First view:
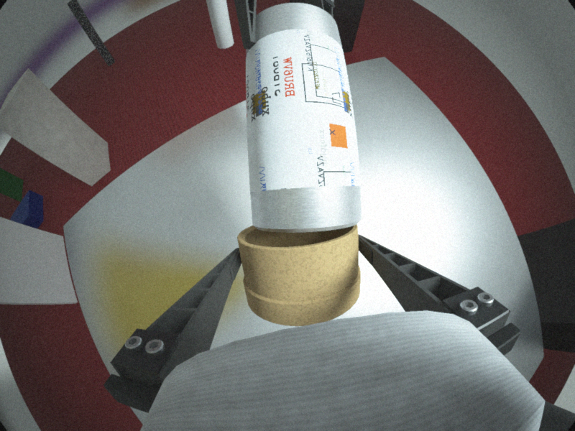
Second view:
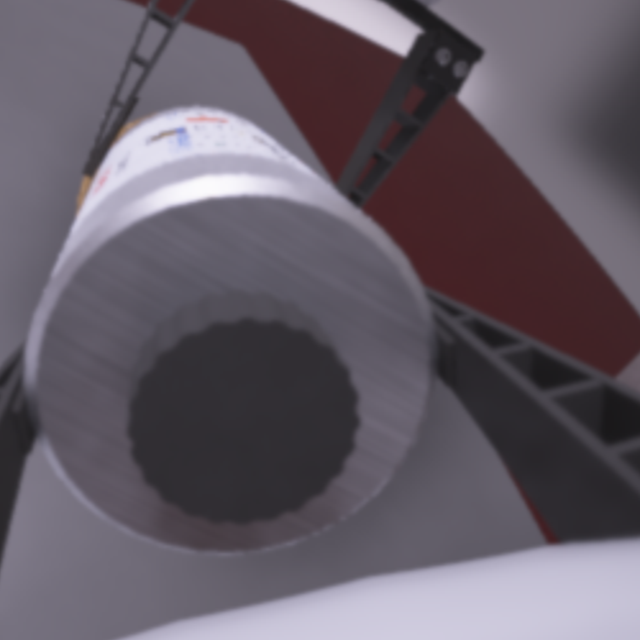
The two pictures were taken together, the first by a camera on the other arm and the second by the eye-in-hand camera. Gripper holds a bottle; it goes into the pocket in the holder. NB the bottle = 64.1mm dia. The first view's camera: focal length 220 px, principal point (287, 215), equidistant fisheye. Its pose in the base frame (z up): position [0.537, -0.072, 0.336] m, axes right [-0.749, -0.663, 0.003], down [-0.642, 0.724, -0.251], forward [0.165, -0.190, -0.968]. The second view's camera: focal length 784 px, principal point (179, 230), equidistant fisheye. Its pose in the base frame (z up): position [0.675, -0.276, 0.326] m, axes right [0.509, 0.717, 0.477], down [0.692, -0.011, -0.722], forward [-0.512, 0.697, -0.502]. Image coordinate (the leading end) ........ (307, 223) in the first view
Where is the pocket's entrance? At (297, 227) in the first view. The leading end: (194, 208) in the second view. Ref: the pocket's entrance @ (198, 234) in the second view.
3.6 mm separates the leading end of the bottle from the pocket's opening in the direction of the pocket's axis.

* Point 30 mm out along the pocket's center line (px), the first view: (291, 179)
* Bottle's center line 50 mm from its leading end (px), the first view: (301, 139)
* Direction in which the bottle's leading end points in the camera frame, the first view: [0.06, 0.99, 0.09]
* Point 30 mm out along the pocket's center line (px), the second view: (213, 252)
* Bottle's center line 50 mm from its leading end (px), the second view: (203, 248)
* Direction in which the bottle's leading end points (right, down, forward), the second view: [-0.03, -0.23, 0.97]
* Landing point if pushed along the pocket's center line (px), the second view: (192, 206)
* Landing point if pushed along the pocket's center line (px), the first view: (307, 229)

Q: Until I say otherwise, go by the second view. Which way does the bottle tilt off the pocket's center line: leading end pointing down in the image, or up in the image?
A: Up

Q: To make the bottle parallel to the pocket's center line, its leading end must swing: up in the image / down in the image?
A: Down

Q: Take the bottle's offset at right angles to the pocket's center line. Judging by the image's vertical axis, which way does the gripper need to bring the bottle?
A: Down

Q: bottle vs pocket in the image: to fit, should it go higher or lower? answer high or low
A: low

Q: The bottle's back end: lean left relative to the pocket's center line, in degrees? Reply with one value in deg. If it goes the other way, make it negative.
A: +5

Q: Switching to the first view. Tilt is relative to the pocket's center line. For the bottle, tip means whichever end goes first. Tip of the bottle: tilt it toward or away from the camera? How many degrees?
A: Away, 6°

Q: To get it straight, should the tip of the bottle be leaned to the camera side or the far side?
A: Lean it 6° to the far side.

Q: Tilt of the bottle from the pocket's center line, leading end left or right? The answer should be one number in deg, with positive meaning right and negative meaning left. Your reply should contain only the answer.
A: -2

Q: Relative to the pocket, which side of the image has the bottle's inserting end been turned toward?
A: Left

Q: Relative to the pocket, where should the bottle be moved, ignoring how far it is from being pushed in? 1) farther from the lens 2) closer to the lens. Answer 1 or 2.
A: 1

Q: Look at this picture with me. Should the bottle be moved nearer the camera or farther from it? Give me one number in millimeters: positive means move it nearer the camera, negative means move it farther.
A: -6.5 mm
